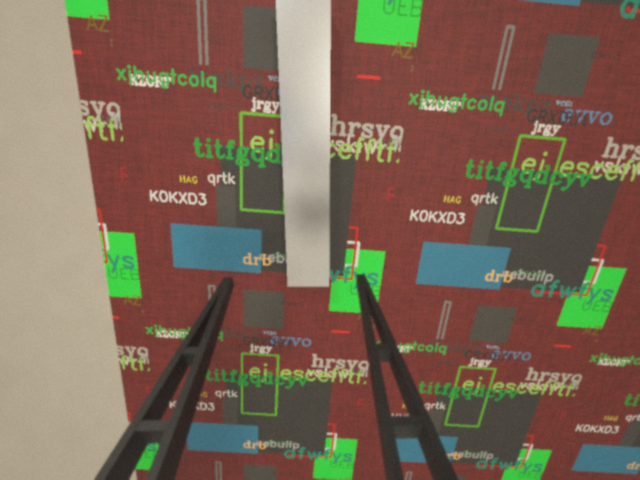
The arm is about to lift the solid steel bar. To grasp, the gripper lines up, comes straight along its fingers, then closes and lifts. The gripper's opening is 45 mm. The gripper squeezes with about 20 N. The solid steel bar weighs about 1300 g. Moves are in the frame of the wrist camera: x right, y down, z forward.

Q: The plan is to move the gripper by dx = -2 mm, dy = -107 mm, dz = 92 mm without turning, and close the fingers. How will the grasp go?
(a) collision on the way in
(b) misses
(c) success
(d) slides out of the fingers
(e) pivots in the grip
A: b

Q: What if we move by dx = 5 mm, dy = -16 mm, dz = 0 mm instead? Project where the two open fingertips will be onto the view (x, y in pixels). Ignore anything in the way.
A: (245, 236) and (369, 234)

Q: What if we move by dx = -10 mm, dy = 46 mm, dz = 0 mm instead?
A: (204, 407) and (327, 404)

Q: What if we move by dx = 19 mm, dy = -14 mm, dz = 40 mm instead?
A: (295, 241) and (384, 239)

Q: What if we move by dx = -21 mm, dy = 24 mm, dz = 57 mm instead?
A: (228, 309) and (307, 307)

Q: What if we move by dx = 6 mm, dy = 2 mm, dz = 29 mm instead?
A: (266, 275) and (361, 273)

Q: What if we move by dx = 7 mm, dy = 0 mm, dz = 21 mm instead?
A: (263, 274) and (364, 271)

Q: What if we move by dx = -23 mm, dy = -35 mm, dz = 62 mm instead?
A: (227, 205) and (303, 203)

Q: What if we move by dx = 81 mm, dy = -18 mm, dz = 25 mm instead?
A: (427, 233) and (525, 230)
